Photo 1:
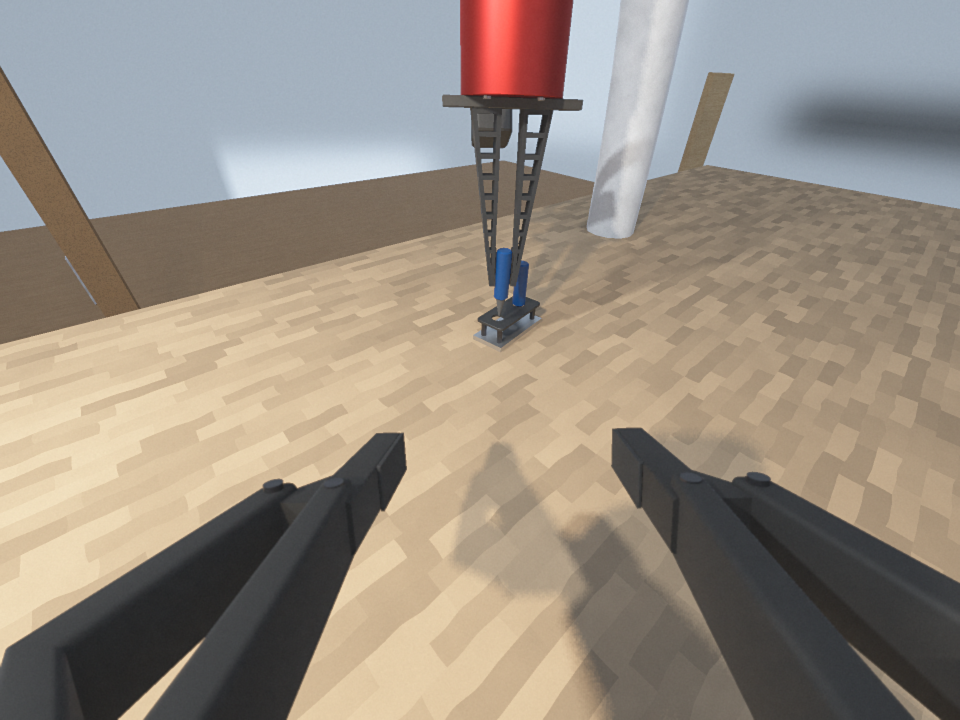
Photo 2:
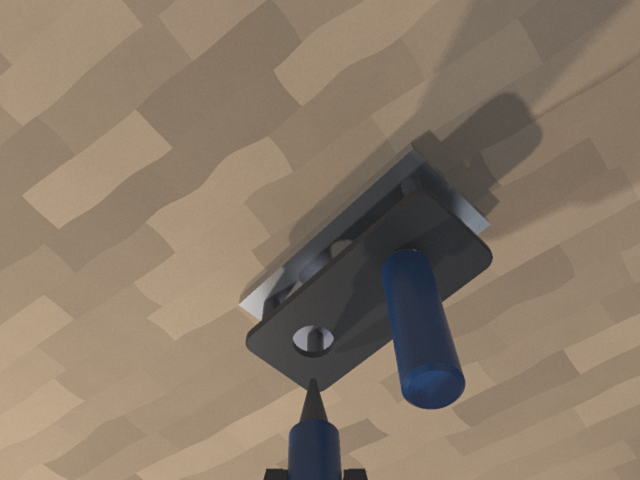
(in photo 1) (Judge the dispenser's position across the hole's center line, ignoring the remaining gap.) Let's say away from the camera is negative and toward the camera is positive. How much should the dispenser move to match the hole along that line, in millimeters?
-7 mm
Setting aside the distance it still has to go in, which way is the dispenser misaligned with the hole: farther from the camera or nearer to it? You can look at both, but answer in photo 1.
Nearer
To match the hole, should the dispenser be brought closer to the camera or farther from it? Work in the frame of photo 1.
Farther
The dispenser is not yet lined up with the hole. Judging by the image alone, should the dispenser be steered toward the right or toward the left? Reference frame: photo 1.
Toward the left
